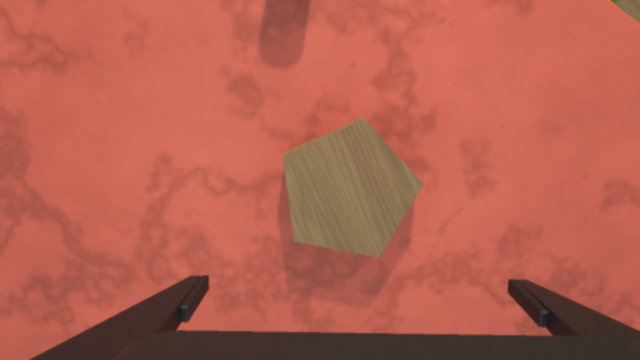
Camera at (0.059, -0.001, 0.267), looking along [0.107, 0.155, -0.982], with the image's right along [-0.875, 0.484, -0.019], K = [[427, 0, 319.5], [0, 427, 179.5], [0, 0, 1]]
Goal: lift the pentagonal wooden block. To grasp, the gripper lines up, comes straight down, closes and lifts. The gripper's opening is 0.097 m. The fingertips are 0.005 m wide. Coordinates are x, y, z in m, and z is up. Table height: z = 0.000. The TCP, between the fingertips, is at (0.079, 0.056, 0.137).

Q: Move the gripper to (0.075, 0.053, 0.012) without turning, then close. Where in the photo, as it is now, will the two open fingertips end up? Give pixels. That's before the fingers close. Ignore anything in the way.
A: (268, 189) and (427, 191)

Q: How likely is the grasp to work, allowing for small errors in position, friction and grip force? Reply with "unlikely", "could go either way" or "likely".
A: likely
